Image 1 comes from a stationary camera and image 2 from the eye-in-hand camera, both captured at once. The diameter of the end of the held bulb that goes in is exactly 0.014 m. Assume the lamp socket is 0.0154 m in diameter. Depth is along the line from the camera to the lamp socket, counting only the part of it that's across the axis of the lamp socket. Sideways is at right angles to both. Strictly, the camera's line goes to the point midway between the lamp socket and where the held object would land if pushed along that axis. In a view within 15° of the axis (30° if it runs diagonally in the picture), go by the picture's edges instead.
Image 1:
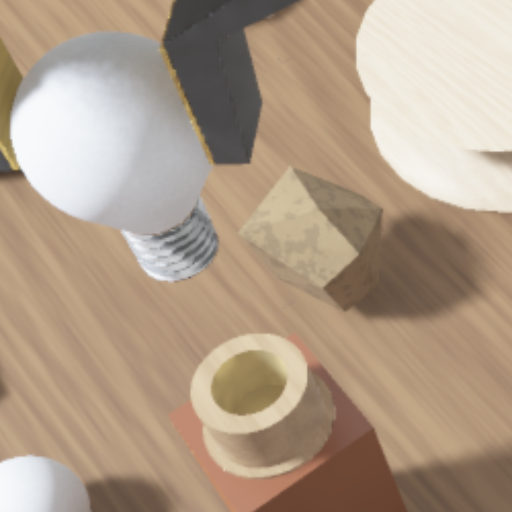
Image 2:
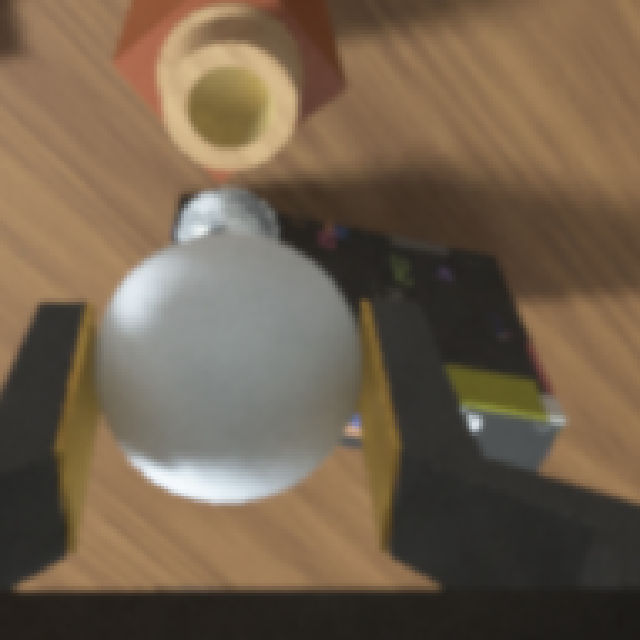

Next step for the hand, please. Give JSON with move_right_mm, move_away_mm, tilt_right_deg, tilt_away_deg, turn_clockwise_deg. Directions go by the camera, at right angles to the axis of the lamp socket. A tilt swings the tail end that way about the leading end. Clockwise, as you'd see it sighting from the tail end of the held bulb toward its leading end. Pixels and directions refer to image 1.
{"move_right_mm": 0.0, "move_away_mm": 0.0, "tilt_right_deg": 0, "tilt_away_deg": 0, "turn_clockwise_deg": 0}

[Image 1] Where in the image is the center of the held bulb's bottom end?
[180, 251]

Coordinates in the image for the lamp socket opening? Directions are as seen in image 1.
[249, 382]

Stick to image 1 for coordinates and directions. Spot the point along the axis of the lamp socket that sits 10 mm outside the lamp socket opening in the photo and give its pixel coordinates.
[235, 355]

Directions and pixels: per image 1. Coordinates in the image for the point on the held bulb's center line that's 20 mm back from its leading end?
[142, 177]

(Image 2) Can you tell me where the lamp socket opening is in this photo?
[230, 108]

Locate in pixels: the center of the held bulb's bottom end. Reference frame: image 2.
[228, 230]

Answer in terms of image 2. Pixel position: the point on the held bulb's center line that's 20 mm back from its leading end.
[228, 309]

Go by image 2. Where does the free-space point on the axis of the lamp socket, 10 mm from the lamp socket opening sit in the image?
[229, 131]

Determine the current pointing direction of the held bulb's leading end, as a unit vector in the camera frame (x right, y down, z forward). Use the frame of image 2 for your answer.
[-0.01, -0.57, 0.82]

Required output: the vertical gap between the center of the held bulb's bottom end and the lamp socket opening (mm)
44.4

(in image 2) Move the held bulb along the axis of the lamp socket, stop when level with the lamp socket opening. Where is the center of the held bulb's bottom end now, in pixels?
[230, 108]

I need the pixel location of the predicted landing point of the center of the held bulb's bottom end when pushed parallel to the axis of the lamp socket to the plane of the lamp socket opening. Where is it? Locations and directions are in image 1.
[249, 382]
